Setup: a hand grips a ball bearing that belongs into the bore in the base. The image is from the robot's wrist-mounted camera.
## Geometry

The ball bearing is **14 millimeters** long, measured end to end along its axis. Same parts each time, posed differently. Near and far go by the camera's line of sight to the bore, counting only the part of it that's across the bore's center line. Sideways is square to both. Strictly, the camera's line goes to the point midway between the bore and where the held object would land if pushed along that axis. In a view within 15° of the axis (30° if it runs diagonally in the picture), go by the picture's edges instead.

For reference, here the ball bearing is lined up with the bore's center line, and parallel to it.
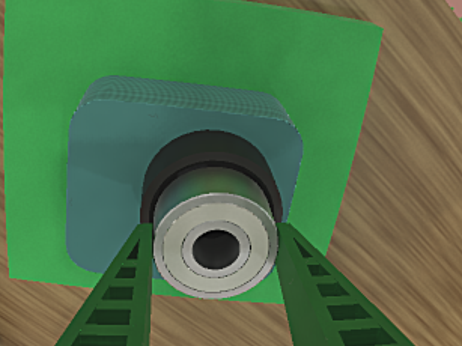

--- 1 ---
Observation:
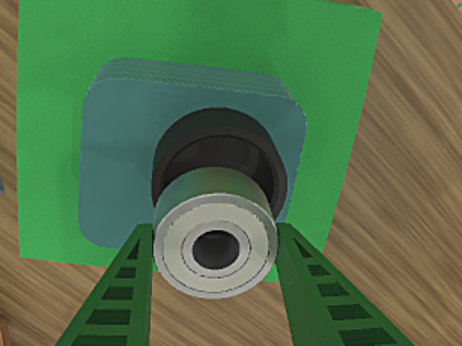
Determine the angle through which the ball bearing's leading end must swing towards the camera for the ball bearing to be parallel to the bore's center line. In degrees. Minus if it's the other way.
0.0

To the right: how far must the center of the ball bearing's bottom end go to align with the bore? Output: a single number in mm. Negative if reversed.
3.1

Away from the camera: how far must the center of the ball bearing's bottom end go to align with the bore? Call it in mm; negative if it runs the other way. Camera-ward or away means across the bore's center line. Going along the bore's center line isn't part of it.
-2.7

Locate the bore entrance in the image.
[220, 190]

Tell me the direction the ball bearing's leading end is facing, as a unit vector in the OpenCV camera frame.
[0.00, -0.43, 0.90]

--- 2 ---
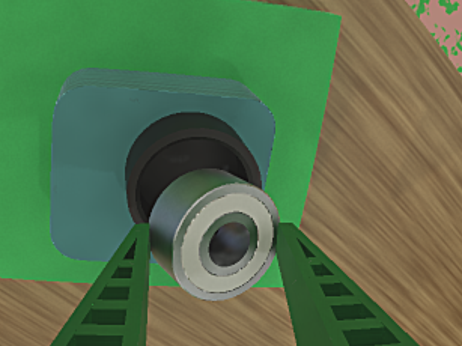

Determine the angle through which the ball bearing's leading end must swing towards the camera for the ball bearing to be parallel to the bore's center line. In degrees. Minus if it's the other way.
0.3

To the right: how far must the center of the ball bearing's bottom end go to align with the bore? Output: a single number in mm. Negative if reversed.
1.1

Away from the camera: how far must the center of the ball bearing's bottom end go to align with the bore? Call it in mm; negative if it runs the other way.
-3.7

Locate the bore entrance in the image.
[195, 193]

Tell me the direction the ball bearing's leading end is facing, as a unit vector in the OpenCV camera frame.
[-0.42, -0.25, 0.87]

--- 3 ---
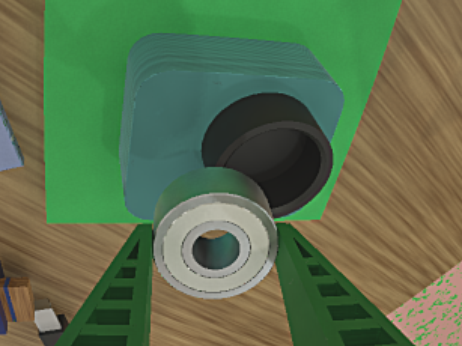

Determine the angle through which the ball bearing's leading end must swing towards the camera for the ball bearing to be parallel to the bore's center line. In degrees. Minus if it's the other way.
16.5

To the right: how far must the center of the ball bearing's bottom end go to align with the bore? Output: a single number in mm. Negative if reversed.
19.4

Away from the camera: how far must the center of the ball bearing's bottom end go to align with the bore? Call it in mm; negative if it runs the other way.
8.5

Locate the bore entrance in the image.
[274, 174]

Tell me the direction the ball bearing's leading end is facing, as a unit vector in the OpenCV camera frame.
[0.00, -0.42, 0.91]

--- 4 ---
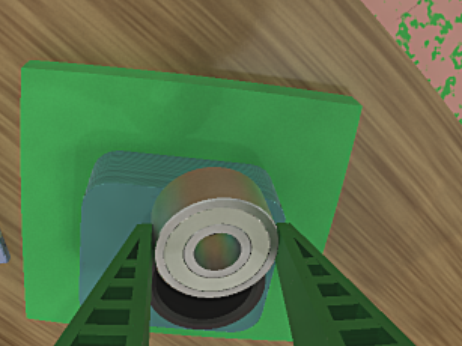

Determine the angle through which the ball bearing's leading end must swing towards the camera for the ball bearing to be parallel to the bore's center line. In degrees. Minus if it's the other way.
-5.2

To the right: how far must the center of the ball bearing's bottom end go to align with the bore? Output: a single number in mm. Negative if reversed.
-2.9

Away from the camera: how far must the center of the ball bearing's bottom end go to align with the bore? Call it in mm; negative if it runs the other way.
29.1

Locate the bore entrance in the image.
[205, 285]

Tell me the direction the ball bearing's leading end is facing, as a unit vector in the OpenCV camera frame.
[-0.08, -0.49, 0.87]

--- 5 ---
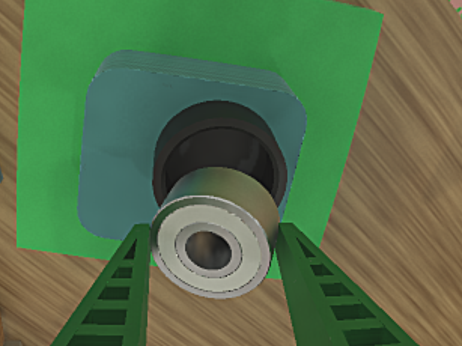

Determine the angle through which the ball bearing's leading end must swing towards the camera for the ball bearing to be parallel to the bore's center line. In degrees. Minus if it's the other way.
0.0

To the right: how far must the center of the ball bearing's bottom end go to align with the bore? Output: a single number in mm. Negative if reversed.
1.3

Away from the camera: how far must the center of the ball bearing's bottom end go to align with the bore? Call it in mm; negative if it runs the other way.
-4.2

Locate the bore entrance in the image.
[220, 182]

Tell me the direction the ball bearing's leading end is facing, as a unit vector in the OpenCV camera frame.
[0.31, -0.46, 0.84]

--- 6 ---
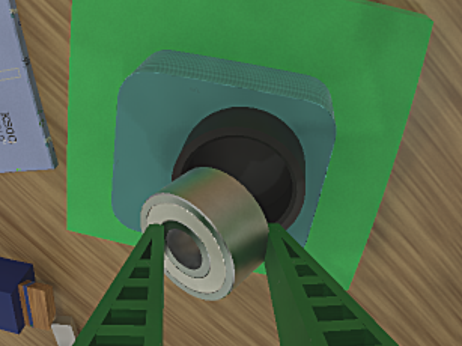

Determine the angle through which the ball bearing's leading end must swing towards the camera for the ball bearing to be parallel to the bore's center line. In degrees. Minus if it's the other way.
-11.9

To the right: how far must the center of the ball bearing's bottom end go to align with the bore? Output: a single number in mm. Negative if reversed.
2.1

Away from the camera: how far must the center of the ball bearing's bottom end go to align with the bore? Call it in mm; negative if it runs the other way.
-1.6

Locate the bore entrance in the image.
[237, 189]

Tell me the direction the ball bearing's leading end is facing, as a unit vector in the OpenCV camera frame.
[0.68, -0.43, 0.59]
